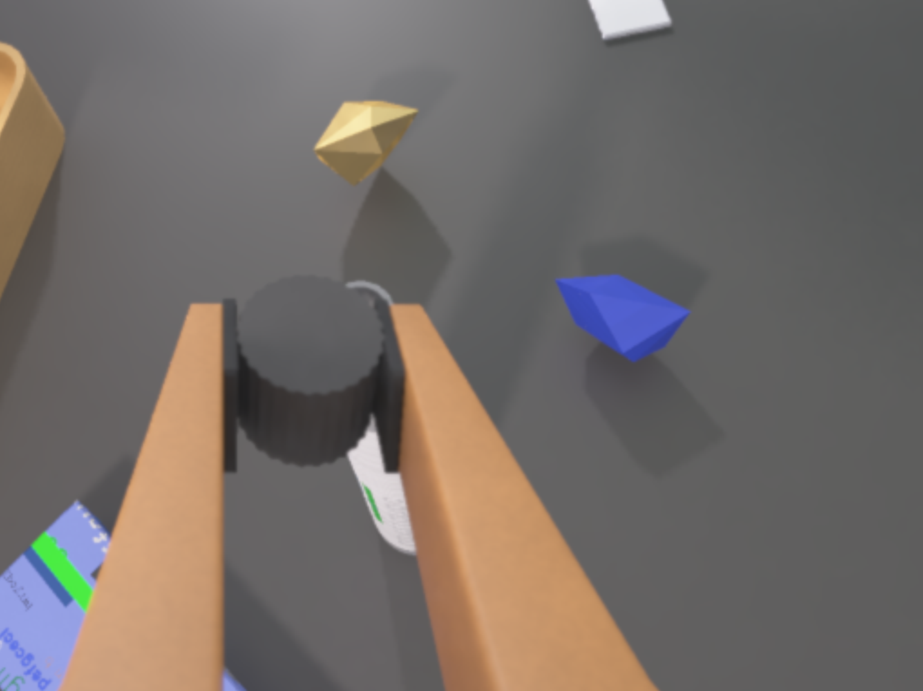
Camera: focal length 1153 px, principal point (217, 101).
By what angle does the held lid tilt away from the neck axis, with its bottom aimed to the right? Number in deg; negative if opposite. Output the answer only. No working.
-15
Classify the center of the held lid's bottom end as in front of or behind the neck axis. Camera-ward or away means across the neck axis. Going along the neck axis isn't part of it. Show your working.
Bottom at (303, 405), neck at (359, 313)
Gap along the axis ≈ 19.1 mm
Pushed straight on, it lands at (324, 453)
Its miss has a component of 121.0 px toward the viewer
Scale that way ≈ 6.47 px/mm
Offset = 121.0 / 6.47 = 18.7 mm
=> In front
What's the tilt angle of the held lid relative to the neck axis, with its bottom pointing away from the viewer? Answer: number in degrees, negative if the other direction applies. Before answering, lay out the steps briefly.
Bottom at (303, 405)
10 mm back along its center line: (307, 359)
If it were straight, that would be at (290, 376)
The difference has a component of 12.1 px away from the viewer
At about 7.63 px/mm, that's 12.1 / 7.63 = 1.6 mm
Its upper end leans asin(1.6 / 10) = 9° that way, so its bottom points toward the viewer
=> -9
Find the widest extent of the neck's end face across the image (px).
71 px
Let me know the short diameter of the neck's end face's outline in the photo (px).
65 px
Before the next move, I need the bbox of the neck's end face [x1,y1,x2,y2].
[323, 280, 394, 346]
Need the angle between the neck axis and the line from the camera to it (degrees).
25°
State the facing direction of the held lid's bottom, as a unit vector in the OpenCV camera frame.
[0.00, 0.75, 0.66]
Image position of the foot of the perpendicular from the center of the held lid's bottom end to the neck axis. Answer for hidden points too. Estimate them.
(342, 255)
